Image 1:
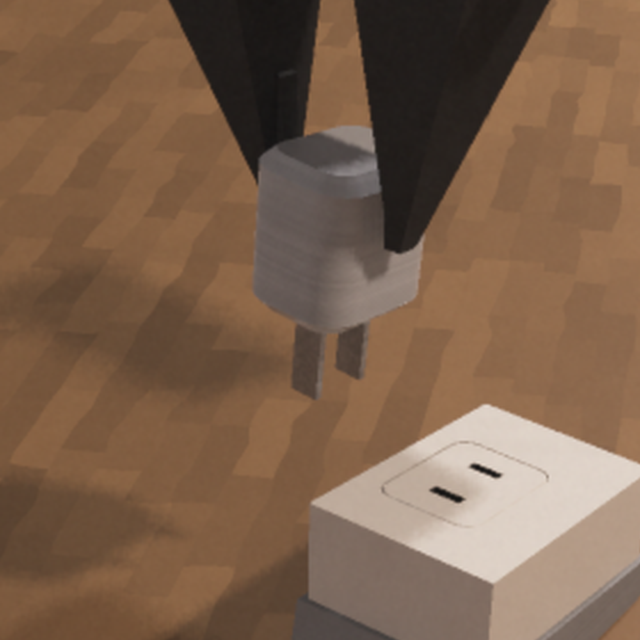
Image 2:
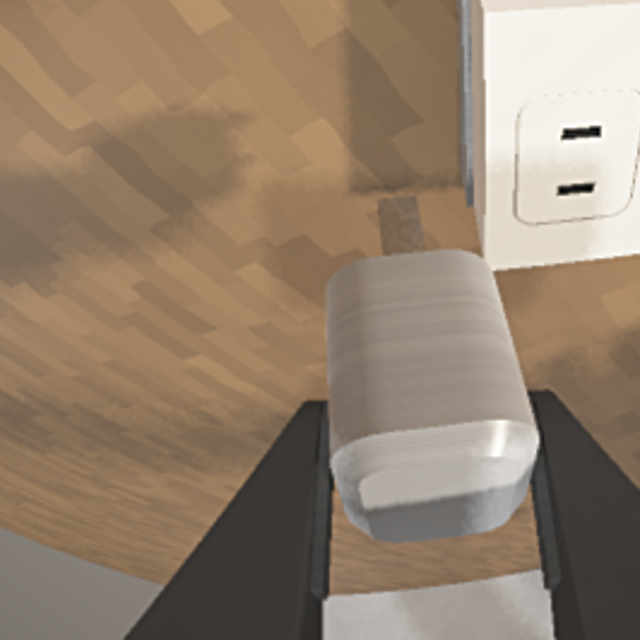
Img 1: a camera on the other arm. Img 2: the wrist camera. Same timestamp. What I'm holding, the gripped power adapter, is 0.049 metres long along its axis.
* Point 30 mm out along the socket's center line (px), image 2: (625, 284)
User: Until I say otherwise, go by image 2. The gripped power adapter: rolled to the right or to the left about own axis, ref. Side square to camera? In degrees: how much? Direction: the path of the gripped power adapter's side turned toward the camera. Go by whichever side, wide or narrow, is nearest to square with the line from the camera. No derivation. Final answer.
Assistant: Right, 3 degrees
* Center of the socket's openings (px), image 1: (466, 482)
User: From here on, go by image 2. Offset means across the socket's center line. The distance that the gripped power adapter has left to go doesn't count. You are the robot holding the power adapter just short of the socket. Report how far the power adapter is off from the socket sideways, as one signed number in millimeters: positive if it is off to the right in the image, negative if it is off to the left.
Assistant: -33 mm
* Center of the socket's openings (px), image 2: (578, 161)
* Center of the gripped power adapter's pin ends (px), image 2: (398, 228)
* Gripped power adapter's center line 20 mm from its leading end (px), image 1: (336, 293)
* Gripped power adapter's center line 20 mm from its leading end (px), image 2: (411, 320)
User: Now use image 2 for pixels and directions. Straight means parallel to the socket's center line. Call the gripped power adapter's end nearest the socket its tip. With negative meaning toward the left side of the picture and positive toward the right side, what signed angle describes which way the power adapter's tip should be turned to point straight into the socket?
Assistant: +4°
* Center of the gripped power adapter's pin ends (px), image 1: (327, 384)
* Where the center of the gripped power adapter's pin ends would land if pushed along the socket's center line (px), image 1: (327, 431)
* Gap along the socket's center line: 11 mm
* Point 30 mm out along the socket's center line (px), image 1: (476, 343)
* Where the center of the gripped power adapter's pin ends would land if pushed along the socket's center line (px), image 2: (397, 187)
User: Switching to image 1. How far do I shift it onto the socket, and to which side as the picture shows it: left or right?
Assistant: 28 mm to the right
